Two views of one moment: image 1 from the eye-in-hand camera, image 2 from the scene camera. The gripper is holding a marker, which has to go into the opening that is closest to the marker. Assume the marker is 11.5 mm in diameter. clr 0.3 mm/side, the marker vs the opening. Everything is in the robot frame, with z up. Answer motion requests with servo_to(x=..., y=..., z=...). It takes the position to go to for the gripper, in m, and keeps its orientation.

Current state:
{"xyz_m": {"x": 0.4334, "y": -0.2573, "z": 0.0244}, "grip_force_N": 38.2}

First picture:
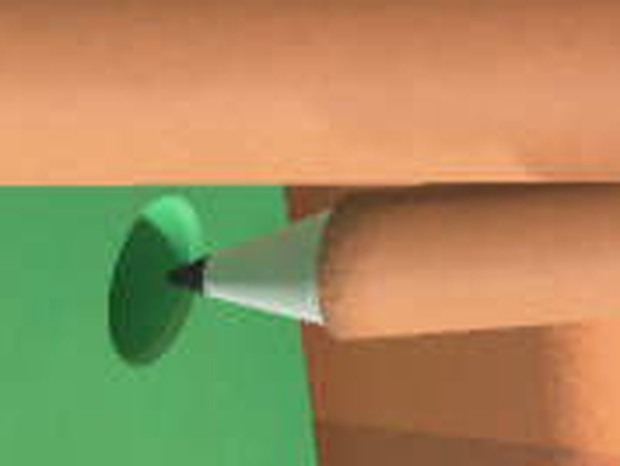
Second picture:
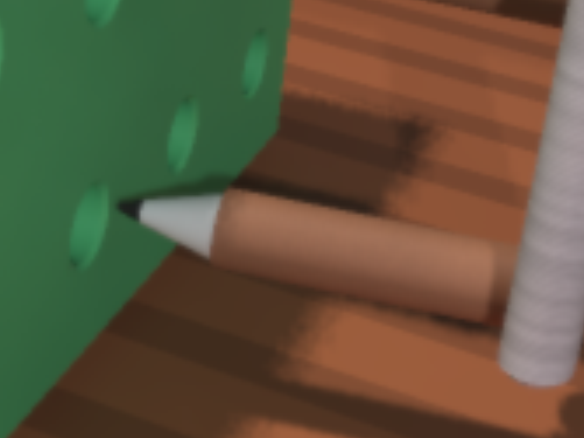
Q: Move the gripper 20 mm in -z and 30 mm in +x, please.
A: servo_to(x=0.4634, y=-0.2573, z=0.0044)
